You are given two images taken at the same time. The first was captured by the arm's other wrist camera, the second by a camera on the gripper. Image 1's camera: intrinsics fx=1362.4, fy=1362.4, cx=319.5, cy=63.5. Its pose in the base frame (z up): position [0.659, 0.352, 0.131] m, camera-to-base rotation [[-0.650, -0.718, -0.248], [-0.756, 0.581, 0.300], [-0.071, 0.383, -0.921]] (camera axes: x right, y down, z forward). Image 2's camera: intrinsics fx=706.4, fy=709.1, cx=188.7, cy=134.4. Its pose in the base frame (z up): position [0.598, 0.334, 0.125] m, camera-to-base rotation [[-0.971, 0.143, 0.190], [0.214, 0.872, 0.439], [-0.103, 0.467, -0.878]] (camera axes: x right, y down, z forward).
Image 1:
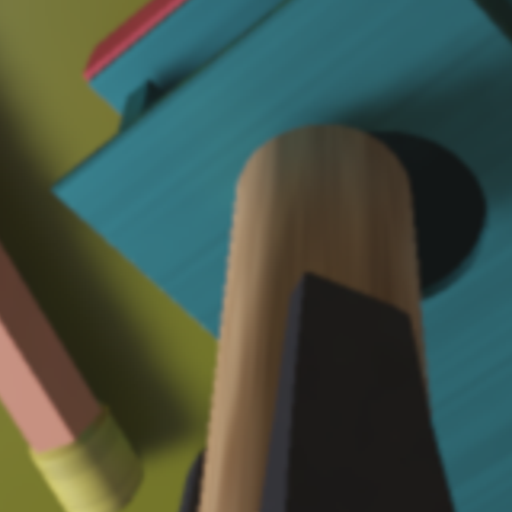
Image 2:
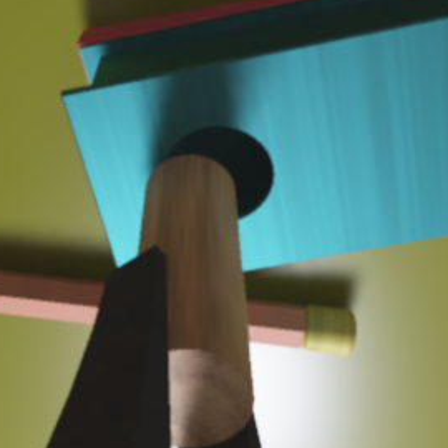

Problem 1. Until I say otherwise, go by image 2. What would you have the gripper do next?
Shift the held cylinder 5 mm right and 3 mm to the near side. Then push it straight in.
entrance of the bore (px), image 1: x=382, y=222
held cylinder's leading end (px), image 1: x=323, y=199
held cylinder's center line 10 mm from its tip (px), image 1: x=323, y=268
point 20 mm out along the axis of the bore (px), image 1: x=392, y=373
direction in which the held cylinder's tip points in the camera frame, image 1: [0.01, -0.45, 0.89]
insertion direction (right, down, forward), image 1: [0.01, -0.45, 0.89]
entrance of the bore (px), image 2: x=217, y=176
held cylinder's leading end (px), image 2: x=190, y=195
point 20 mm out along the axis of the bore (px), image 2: x=222, y=250
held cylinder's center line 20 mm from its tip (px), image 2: x=189, y=271
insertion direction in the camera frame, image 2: [0.01, -0.45, 0.89]
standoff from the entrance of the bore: 0 mm
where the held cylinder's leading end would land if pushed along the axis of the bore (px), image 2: x=190, y=194
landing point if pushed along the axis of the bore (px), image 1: x=323, y=199
